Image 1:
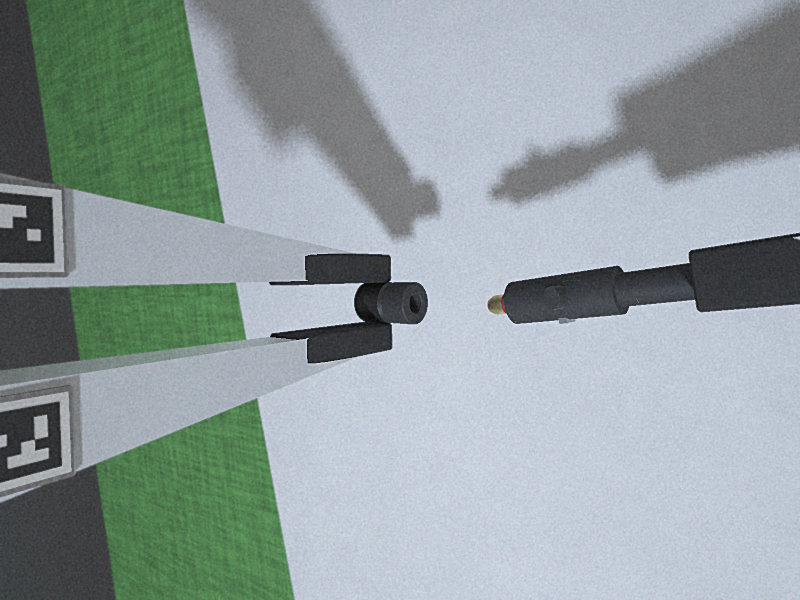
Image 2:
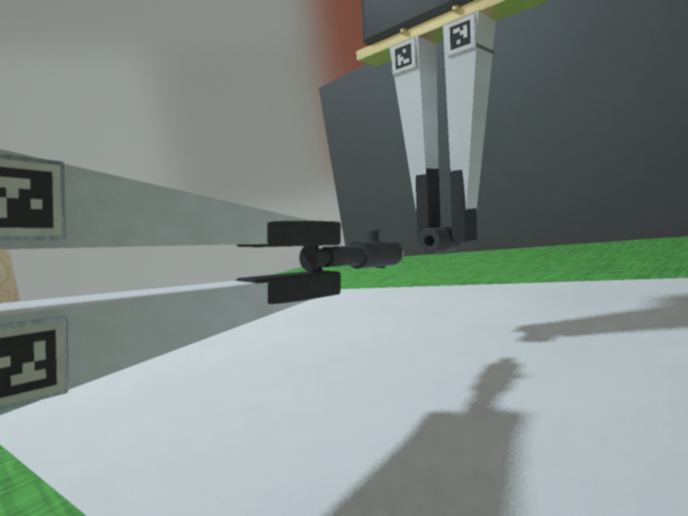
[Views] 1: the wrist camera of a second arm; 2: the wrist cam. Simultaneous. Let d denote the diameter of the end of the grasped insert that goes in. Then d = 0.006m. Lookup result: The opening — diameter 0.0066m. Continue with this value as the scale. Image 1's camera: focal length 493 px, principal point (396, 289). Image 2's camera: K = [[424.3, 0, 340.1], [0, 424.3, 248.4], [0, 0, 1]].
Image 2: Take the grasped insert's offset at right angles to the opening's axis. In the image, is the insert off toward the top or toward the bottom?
Bottom

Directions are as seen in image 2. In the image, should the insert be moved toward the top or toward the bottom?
Top

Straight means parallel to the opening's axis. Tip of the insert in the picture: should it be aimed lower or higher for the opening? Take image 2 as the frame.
higher

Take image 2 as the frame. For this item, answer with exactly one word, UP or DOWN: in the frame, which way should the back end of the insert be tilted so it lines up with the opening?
DOWN

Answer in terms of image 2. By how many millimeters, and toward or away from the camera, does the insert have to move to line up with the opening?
1 mm toward the camera.

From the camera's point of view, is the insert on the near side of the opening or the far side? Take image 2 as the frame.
The far side.

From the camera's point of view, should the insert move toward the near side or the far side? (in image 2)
Toward the near side.

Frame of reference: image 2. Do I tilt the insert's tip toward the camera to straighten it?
Yes.
